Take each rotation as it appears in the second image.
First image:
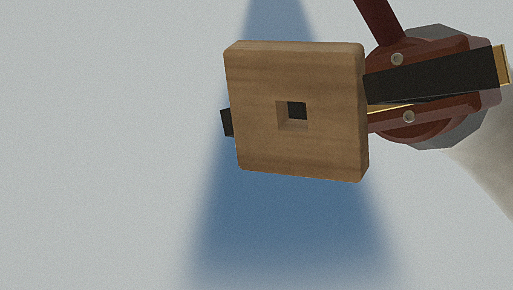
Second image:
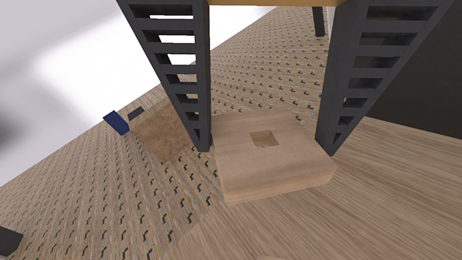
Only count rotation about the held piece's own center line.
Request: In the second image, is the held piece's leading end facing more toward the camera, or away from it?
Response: away
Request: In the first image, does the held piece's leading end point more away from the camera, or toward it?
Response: toward
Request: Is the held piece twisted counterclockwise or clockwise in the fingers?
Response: counterclockwise
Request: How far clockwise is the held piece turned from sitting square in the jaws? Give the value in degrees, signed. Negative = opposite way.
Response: -16
